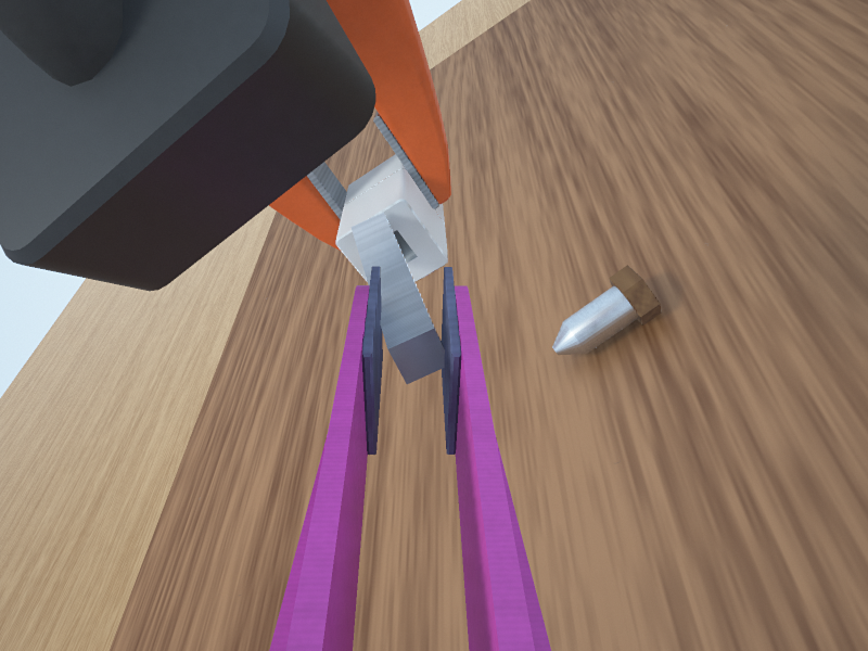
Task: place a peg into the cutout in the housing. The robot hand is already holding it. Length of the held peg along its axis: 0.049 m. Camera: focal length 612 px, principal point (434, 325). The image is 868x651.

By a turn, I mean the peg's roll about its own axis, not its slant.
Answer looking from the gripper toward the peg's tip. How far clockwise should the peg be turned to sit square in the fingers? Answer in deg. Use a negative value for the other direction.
22.1
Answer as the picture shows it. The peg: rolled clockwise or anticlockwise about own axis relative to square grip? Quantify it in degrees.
Anticlockwise, 22.1°
